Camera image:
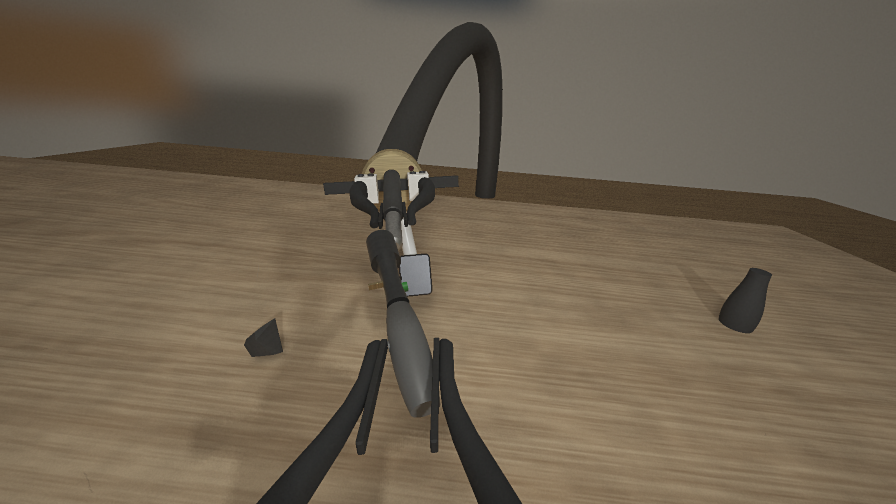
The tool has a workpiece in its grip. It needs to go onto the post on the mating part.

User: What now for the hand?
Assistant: Tilt the workpiece's tail end 10 degrees to the left and 8 degrees nearer to the camera, pivoting on its leading end. Shift the workpiece 7.2 mm to the right and 4.7 mm further from the camera. Then slide it straight on.
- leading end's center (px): (380, 240)
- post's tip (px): (394, 246)
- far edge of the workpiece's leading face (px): (380, 251)
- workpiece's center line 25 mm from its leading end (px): (389, 273)
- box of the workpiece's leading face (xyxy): [366, 229, 394, 251]
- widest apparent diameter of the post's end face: 10 px
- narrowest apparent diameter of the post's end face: 9 px
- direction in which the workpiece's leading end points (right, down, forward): [-0.32, -0.62, 0.72]
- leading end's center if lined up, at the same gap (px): (394, 248)
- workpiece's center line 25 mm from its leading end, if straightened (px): (379, 268)
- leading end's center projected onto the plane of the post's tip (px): (380, 238)
